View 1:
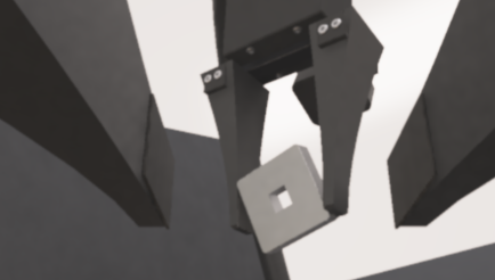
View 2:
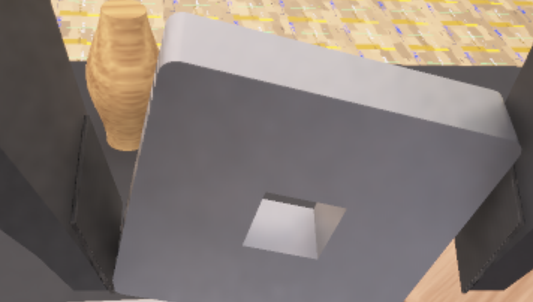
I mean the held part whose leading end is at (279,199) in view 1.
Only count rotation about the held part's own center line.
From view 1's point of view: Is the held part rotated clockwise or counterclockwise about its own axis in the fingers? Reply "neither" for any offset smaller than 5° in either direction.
counterclockwise

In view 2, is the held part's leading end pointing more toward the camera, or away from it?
away

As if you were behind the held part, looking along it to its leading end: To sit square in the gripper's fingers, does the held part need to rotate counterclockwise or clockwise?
counterclockwise

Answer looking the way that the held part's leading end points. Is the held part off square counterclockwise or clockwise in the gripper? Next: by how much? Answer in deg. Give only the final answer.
clockwise, 16.2°

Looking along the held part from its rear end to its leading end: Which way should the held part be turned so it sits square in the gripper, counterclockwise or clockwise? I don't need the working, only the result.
counterclockwise
